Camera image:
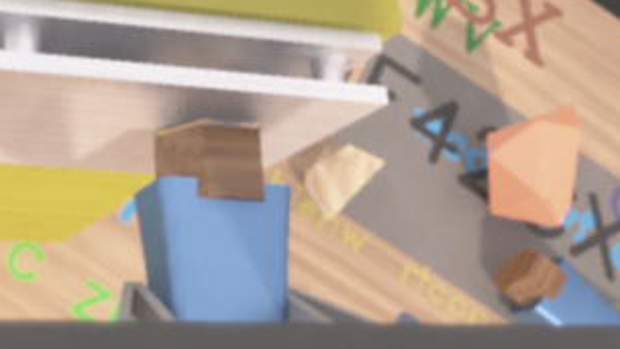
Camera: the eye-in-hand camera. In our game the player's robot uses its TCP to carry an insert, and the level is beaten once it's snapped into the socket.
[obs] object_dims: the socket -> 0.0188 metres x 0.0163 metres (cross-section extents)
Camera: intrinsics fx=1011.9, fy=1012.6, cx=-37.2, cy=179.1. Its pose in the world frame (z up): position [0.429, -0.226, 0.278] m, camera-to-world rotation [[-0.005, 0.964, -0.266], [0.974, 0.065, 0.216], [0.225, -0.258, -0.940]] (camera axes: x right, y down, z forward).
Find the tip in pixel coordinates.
(207, 140)
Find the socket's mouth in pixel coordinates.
(207, 137)
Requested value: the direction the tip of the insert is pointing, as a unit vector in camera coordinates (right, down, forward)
[0.01, -0.96, 0.27]
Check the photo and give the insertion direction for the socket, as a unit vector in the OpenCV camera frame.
[0.01, -0.96, 0.27]
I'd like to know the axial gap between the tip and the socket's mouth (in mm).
1.3 mm
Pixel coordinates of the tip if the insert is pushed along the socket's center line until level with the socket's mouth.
(207, 132)
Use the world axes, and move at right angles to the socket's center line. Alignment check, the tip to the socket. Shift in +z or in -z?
-z
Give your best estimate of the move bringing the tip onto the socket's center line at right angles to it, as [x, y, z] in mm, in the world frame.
[0.0, 1.1, -2.2]
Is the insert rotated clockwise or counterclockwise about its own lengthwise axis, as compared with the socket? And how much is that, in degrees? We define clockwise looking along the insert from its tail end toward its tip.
0°
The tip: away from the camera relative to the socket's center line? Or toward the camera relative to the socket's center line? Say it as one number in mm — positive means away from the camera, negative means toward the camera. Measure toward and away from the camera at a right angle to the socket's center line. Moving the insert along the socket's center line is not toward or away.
-2.4
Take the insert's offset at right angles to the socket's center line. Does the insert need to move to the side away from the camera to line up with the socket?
Yes
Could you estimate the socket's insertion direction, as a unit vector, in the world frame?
[-1.00, 0.00, 0.00]
